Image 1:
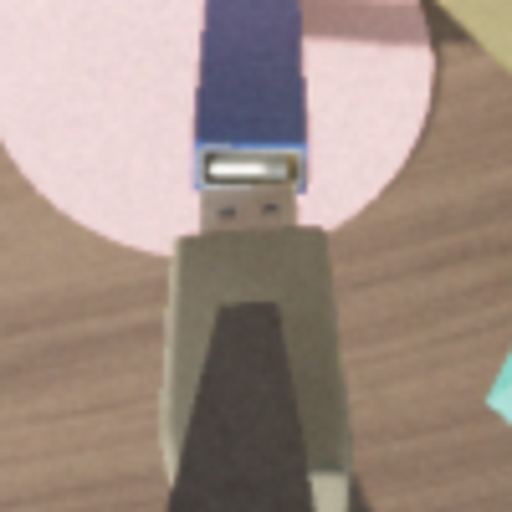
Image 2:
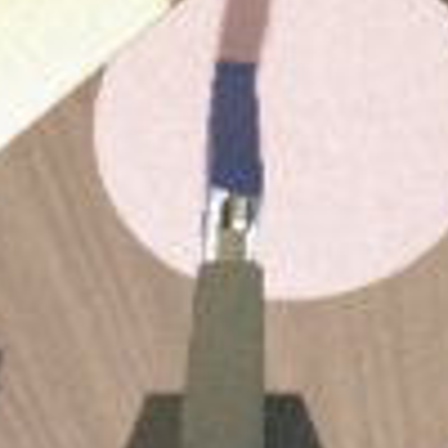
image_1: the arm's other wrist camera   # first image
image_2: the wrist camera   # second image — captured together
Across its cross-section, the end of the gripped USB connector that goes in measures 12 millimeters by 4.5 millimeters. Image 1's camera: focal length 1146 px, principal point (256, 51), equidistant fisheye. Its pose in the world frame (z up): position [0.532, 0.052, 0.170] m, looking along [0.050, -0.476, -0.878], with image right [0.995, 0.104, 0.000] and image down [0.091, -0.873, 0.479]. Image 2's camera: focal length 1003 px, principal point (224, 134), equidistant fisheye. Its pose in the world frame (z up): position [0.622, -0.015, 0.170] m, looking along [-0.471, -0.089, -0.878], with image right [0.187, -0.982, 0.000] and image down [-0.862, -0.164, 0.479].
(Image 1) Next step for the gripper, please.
Tilt the gripped USB connector's tail end 2.1° away from the camera, pivoting on its tip. Turn it 6.4° clockwise, as seen from its tail end. Then push it straight in.
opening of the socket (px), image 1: (250, 168)
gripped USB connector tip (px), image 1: (249, 199)
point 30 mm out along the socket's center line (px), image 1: (249, 324)
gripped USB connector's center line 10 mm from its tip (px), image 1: (251, 247)
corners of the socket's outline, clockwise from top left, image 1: (201, 151), (299, 153), (297, 185), (201, 183)
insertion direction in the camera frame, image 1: [0.00, -0.48, 0.88]
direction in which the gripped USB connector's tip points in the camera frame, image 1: [-0.02, -0.45, 0.89]
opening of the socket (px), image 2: (232, 234)
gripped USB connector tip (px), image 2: (232, 262)
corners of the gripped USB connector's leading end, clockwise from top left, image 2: (216, 226), (249, 226), (247, 296), (217, 295)
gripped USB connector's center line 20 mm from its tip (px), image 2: (228, 351)
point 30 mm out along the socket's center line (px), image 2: (233, 371)
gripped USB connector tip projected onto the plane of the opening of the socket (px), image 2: (232, 235)
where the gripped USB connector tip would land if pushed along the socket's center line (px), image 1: (249, 168)
